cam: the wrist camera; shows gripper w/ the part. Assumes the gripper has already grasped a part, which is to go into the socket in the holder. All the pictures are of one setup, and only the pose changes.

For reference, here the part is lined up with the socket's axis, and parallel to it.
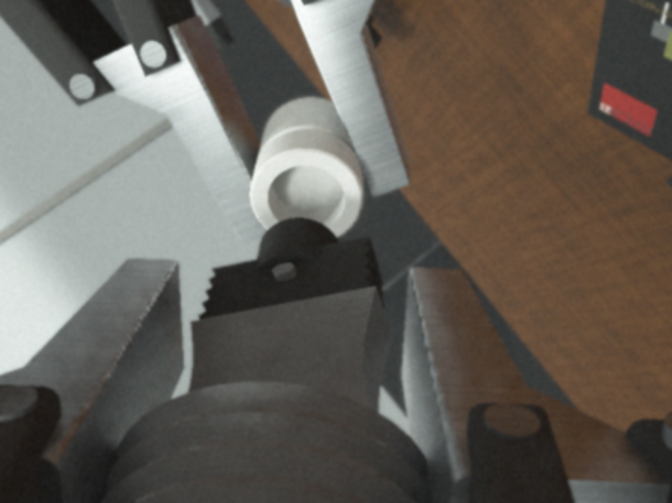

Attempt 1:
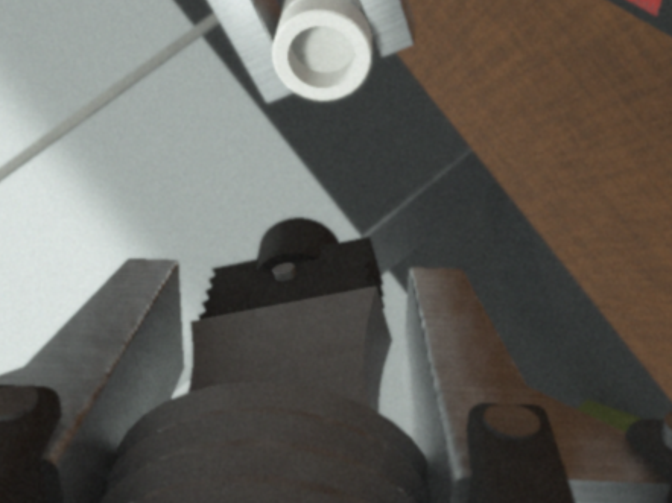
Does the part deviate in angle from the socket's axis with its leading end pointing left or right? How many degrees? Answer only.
left, 1°
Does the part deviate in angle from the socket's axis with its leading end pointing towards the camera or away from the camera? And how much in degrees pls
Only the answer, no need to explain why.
away, 7°
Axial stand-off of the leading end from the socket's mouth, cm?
4.84 cm

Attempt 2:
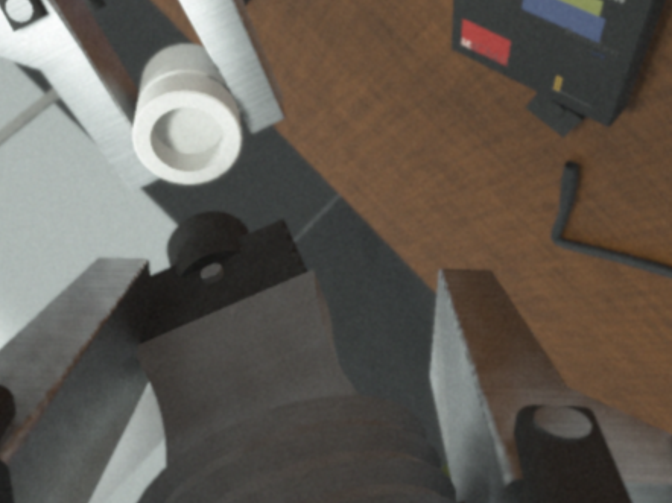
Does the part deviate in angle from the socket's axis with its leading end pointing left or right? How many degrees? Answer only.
left, 11°
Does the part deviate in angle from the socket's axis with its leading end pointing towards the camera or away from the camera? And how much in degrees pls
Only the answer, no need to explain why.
towards, 2°
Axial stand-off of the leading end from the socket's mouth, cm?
2.95 cm

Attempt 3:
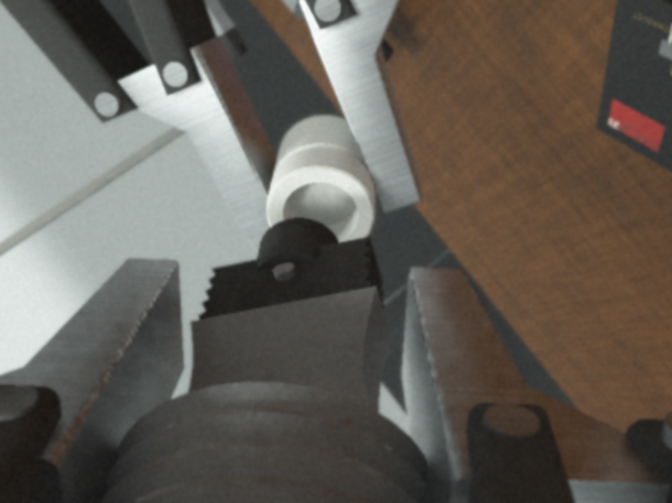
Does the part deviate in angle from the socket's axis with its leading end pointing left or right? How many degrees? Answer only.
left, 1°
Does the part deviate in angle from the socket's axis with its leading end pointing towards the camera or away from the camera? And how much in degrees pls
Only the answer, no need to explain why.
0°
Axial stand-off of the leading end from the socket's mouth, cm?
1.82 cm

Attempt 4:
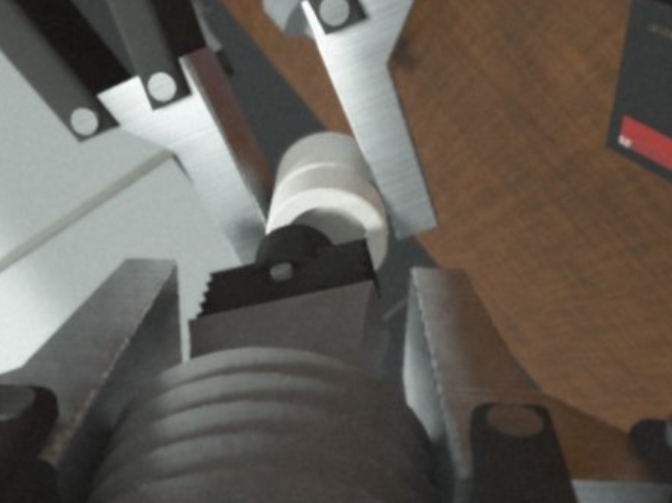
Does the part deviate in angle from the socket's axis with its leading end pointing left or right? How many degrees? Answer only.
0°
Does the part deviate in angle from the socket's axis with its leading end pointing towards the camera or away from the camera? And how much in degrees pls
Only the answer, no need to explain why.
away, 3°
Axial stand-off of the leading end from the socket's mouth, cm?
0.32 cm
